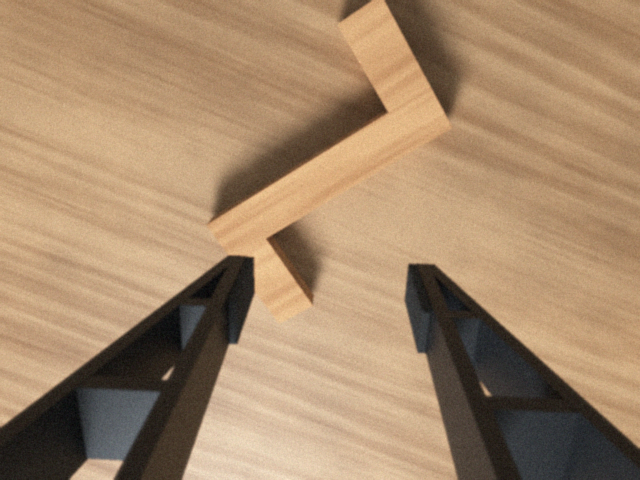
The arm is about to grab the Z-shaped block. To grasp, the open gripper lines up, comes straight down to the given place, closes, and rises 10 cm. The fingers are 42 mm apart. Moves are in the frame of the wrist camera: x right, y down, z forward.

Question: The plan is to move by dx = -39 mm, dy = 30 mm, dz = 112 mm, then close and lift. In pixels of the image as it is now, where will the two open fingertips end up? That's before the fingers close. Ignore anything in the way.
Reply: (205, 321) and (289, 325)

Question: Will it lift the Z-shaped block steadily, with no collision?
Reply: No.

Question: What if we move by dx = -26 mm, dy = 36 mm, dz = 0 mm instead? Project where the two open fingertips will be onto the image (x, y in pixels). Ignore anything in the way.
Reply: (163, 404) and (313, 412)

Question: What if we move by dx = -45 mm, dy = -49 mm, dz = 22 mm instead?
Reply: (122, 117) and (252, 122)

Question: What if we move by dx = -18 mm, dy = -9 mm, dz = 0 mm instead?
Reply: (192, 242) and (342, 248)

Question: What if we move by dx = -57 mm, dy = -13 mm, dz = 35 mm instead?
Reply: (101, 231) and (222, 237)

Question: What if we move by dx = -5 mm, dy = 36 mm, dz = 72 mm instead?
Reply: (264, 350) and (365, 355)

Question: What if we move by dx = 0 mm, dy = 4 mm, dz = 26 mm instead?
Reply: (264, 280) and (392, 286)
